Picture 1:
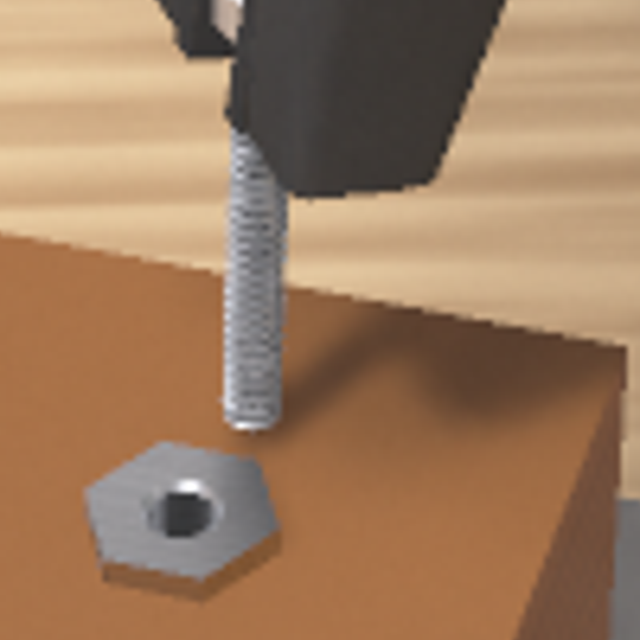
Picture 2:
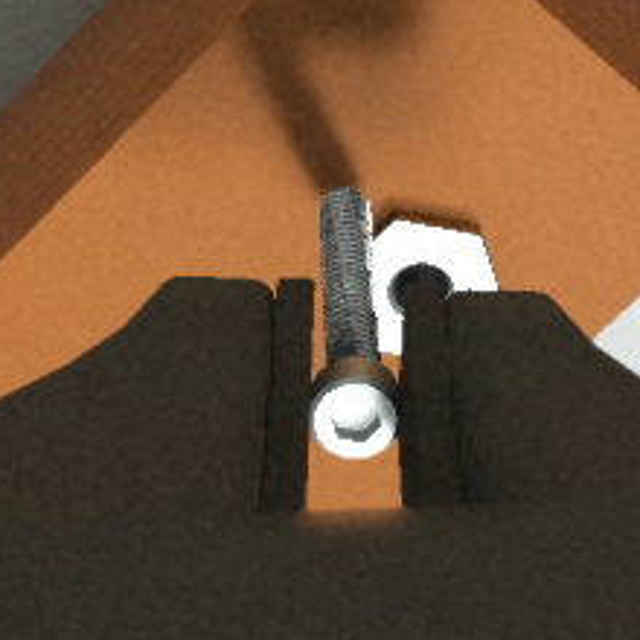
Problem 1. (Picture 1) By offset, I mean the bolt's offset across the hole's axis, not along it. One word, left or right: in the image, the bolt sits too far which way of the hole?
right
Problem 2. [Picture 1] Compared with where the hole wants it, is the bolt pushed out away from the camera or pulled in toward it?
Pushed out
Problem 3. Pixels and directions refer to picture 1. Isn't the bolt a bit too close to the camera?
No
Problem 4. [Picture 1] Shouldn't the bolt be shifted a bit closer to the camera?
Yes
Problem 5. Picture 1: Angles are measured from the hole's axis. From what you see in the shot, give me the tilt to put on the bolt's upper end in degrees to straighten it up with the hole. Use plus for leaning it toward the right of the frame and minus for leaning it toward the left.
-4°
